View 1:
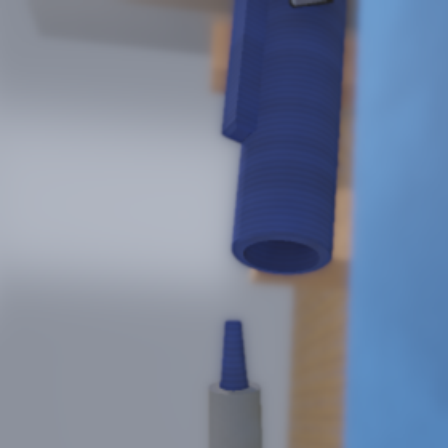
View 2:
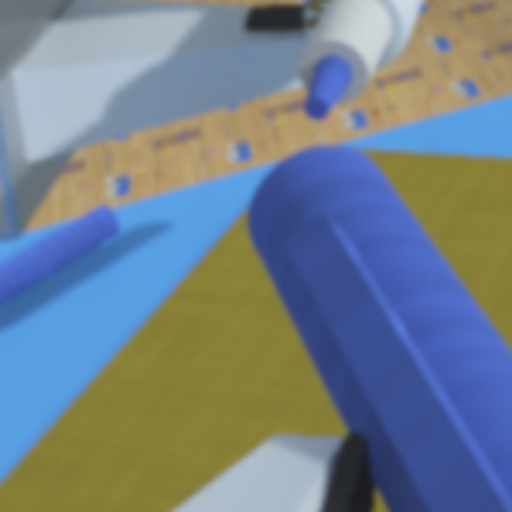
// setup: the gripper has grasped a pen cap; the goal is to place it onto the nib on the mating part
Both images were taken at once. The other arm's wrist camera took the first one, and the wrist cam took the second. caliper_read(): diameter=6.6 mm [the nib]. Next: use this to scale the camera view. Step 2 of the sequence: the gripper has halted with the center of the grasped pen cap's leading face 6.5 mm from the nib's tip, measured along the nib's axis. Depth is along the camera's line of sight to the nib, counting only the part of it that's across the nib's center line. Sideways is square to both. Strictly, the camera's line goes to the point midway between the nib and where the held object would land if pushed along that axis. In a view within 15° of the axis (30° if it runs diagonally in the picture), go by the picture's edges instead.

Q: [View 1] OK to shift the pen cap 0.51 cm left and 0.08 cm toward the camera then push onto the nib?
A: No. Tilt the pen cap's tail end 5° left and 28° toward the camera, pivoting on its leading end. Then make that move, and guide it straight on.

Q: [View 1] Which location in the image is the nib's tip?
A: [233, 320]

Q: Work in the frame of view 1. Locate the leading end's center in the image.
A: [281, 257]

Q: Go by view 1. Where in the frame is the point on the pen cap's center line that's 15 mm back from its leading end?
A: [291, 128]

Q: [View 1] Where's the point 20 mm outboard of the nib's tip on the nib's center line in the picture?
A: [229, 114]

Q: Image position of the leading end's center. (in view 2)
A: [316, 206]

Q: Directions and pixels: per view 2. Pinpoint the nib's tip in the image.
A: [316, 109]

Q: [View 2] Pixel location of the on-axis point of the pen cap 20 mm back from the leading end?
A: [412, 363]

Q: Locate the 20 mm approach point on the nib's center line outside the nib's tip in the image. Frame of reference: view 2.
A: [253, 239]

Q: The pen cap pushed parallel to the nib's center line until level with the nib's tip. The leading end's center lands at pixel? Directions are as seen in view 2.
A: [333, 166]

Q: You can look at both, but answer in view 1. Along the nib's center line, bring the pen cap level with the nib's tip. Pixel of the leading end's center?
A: [281, 318]
